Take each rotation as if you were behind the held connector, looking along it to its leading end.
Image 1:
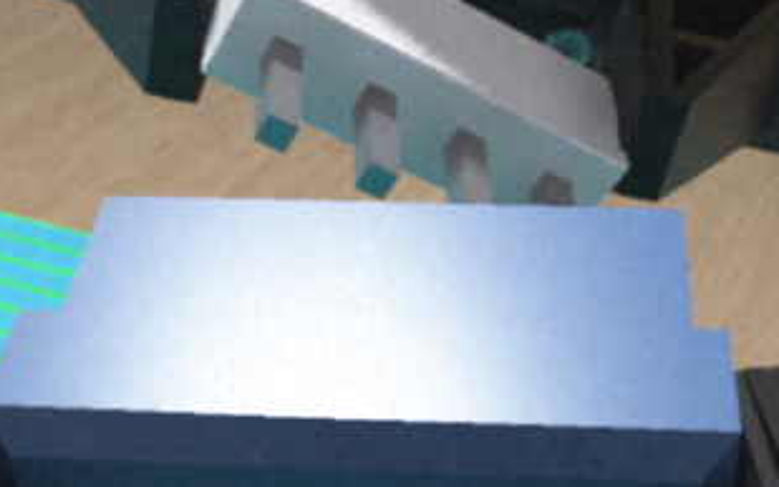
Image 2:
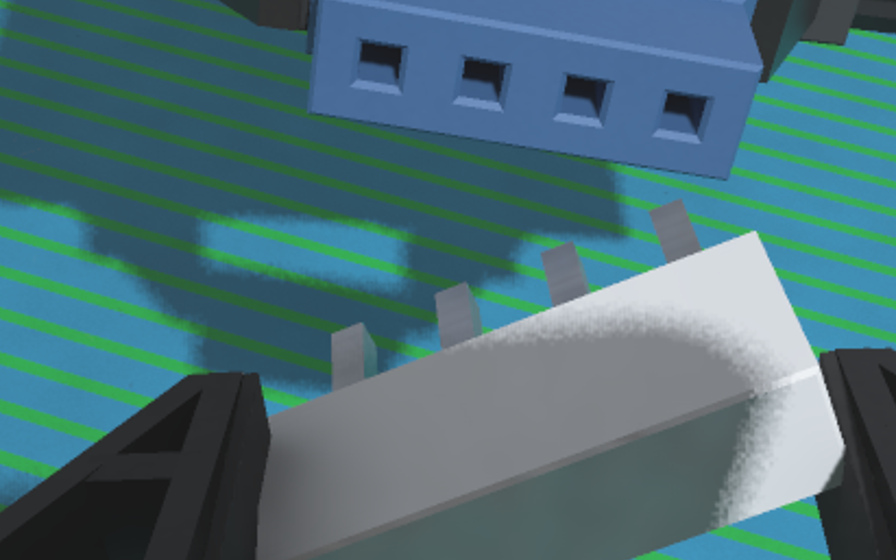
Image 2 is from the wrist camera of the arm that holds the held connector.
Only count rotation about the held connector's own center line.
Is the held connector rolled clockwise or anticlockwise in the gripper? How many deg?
19 deg anticlockwise
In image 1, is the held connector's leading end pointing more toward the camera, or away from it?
Toward
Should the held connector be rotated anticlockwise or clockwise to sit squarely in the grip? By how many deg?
19 deg clockwise
